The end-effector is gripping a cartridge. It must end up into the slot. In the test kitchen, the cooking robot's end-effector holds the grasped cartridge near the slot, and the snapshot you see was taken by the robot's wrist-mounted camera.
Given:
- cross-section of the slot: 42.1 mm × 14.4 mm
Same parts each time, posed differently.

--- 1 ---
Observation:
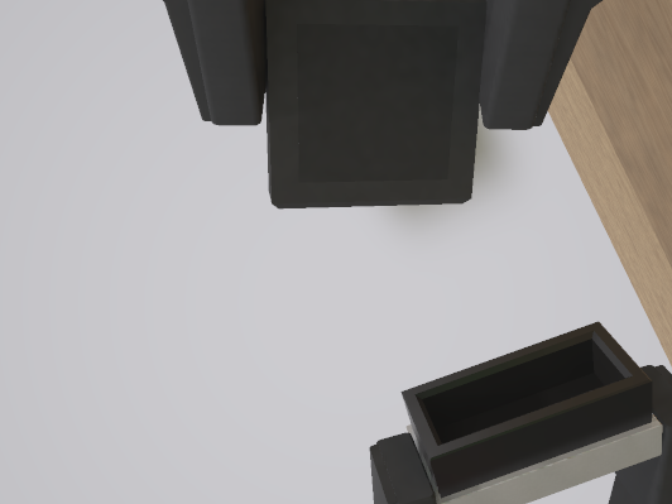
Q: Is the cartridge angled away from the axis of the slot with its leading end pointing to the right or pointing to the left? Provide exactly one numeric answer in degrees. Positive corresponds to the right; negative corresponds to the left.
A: -16

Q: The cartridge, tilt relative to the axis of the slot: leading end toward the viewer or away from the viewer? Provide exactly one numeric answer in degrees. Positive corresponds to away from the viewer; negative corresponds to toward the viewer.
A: -15

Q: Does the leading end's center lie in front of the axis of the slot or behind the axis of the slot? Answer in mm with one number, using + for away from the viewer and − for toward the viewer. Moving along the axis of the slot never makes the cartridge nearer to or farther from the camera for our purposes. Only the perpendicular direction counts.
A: 7

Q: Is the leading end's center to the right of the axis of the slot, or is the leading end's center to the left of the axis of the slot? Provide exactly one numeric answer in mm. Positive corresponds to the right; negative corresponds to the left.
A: -22
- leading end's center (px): (368, 201)
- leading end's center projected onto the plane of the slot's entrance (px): (420, 384)

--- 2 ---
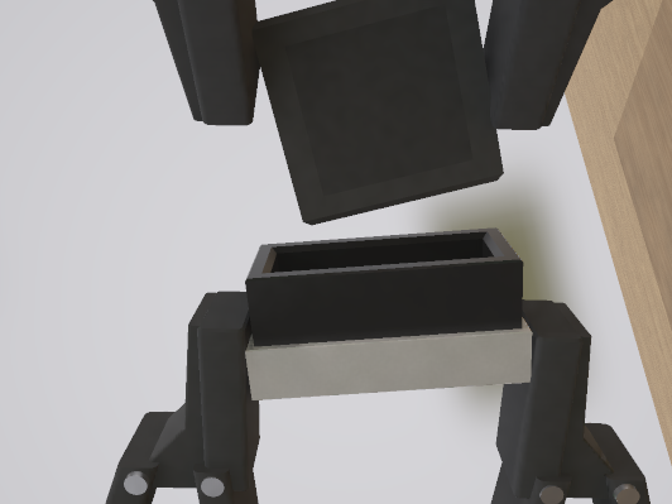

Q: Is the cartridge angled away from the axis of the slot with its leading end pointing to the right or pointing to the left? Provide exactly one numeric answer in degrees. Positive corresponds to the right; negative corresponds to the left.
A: 10

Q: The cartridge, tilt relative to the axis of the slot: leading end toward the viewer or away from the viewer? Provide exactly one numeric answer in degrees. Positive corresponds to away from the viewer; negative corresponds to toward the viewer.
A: -1

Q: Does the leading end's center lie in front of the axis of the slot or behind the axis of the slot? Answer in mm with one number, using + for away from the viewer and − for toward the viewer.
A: 1

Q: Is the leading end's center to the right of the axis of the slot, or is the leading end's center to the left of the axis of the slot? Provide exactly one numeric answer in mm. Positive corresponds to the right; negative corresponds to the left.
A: 5
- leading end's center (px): (401, 199)
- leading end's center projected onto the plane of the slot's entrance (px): (404, 247)

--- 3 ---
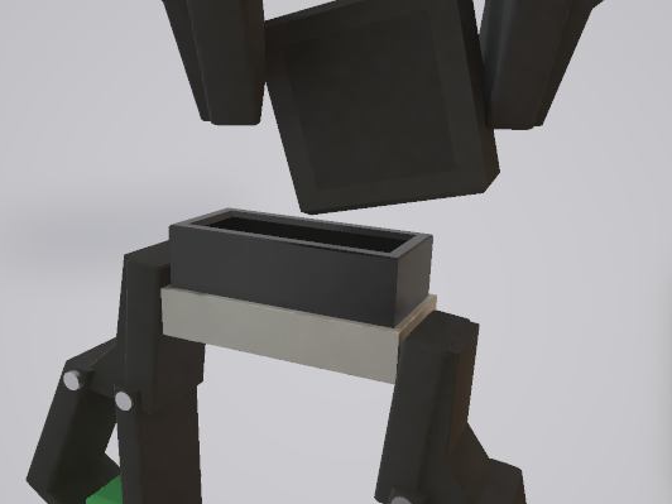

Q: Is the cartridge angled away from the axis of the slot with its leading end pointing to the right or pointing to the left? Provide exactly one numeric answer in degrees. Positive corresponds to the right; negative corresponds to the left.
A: 16

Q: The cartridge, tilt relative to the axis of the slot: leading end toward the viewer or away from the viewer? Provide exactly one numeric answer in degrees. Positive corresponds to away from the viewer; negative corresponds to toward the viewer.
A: 2

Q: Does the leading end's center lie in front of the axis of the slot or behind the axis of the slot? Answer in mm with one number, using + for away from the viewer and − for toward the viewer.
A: -8

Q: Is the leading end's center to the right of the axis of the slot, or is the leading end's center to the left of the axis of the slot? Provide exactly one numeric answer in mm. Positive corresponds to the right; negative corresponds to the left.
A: 19
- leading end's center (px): (398, 199)
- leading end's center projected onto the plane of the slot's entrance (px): (395, 242)

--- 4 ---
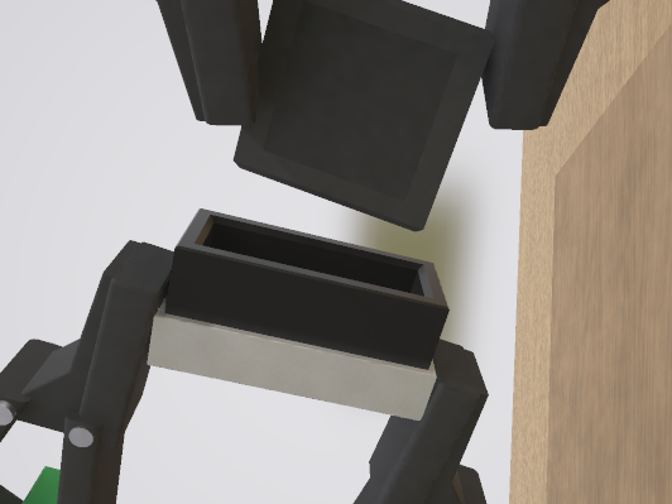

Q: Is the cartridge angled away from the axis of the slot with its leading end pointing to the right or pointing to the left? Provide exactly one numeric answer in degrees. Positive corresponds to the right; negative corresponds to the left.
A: -3

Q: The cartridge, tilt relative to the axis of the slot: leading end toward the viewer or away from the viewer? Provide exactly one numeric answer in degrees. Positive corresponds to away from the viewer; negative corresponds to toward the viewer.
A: -2

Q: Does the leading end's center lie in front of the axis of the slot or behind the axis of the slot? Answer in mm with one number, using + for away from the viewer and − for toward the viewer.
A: 5
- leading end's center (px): (330, 196)
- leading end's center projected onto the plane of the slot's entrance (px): (318, 245)

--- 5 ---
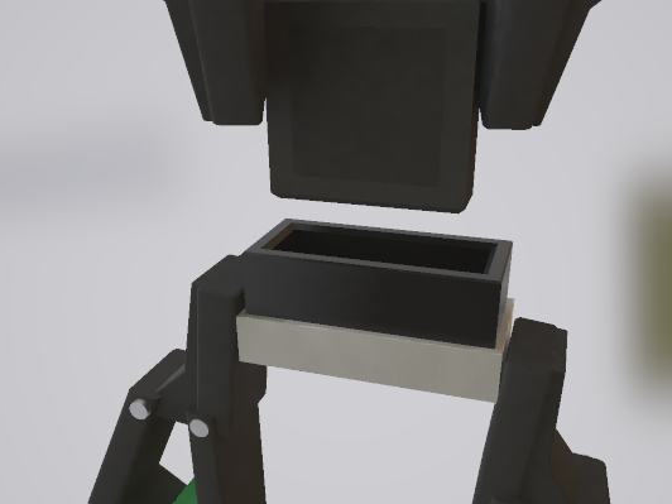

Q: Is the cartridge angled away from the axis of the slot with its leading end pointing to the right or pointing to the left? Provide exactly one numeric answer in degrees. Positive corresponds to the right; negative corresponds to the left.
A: 0

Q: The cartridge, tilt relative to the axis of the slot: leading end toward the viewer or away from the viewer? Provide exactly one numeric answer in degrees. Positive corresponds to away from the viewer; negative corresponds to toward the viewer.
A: 0

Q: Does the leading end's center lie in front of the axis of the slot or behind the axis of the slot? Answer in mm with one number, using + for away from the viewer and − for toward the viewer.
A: 0

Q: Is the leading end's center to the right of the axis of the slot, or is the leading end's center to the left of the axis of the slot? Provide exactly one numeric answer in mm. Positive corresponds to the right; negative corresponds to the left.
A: -2
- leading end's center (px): (371, 200)
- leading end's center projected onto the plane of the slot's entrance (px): (370, 245)
